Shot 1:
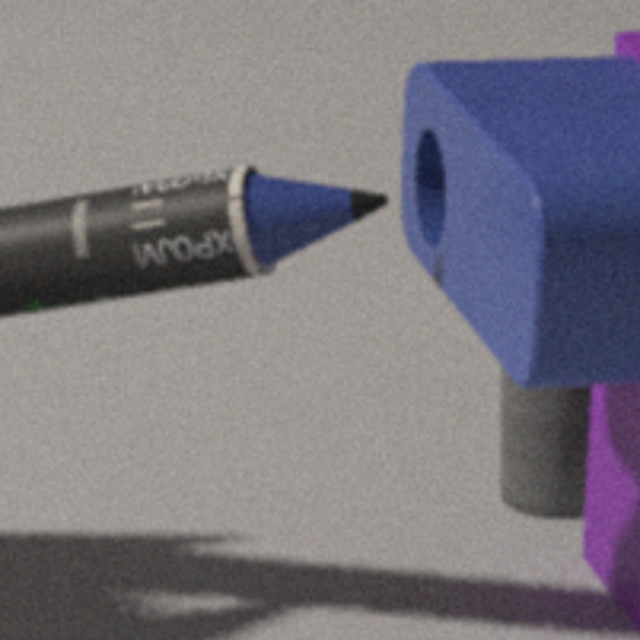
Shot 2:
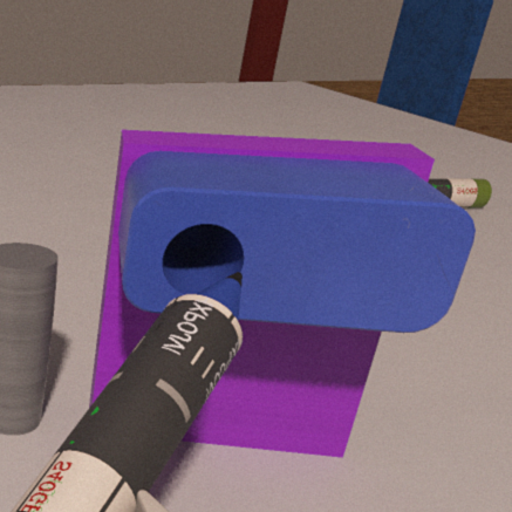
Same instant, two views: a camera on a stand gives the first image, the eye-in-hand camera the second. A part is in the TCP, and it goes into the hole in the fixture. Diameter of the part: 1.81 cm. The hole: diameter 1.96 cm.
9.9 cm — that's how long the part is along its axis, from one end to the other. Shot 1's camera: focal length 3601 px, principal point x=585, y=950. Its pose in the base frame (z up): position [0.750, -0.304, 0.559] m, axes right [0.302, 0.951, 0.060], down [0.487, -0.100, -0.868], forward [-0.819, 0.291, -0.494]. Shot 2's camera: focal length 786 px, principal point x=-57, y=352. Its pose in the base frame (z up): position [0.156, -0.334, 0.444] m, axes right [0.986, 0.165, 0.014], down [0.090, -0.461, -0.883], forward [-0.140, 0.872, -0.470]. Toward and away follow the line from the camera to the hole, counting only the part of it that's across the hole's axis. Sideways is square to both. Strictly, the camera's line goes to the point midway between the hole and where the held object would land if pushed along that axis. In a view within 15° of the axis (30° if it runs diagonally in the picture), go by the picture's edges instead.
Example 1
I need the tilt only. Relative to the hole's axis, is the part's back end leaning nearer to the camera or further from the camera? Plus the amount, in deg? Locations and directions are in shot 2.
Further, 2 degrees
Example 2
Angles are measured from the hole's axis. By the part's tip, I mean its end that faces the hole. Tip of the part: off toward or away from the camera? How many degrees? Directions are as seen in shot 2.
Toward, 2°
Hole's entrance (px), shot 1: x=430, y=187
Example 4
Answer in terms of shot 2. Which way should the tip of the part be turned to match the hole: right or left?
Left
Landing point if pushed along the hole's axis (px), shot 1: x=442, y=197
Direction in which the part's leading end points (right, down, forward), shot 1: [0.96, -0.11, -0.25]
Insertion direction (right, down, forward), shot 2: [0.17, -0.46, 0.87]
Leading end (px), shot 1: x=387, y=199
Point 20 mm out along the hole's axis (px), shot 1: x=313, y=192
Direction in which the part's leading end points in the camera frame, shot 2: [0.58, -0.59, 0.56]
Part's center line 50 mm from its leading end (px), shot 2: x=146, y=408
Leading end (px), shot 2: x=238, y=275
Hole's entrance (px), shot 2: x=202, y=261
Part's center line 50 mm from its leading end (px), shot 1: x=102, y=246
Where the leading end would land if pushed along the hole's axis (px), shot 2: x=232, y=260
